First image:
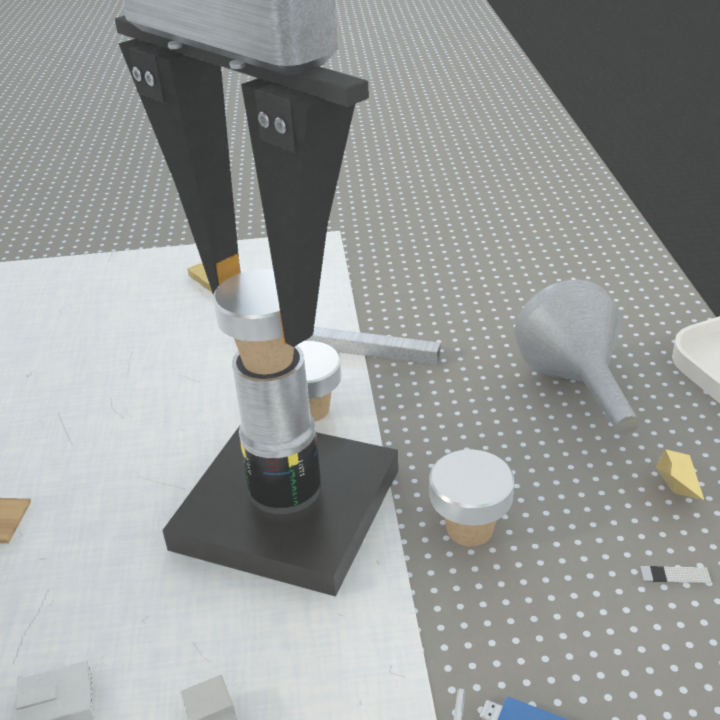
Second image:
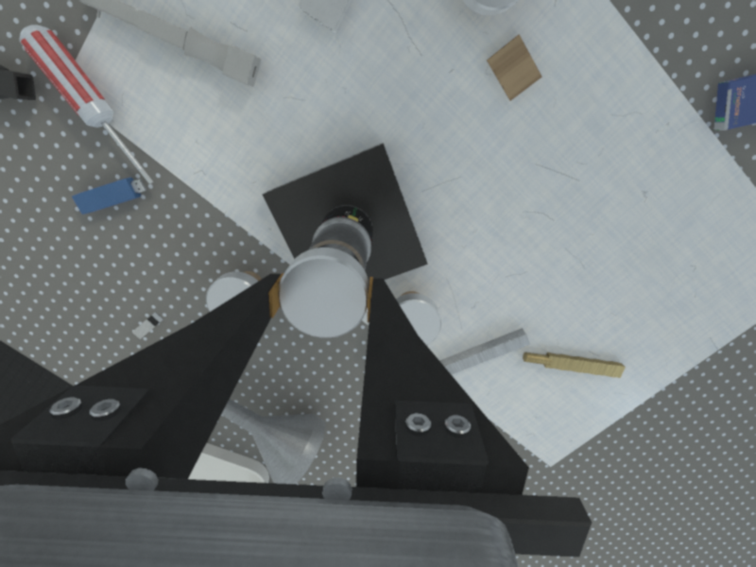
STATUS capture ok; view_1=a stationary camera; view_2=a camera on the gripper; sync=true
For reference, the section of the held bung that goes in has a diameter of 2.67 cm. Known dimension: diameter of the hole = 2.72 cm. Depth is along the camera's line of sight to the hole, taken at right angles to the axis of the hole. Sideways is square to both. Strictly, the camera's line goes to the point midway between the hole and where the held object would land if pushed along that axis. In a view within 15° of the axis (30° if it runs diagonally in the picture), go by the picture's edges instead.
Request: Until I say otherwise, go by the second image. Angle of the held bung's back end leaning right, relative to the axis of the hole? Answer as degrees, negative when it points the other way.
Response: 0

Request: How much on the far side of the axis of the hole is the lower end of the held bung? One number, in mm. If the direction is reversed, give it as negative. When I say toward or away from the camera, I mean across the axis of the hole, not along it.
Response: -0.1

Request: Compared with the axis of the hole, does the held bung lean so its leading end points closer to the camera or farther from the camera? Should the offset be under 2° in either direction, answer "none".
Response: none
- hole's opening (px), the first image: [268, 359]
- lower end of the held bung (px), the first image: [268, 359]
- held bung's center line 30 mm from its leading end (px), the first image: [260, 299]
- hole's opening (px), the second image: [333, 270]
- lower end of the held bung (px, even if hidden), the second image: [332, 270]
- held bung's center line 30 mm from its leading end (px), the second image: [324, 295]
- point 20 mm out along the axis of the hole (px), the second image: [327, 286]
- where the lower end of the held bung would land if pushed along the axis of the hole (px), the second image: [332, 270]
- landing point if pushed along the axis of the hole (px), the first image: [268, 359]
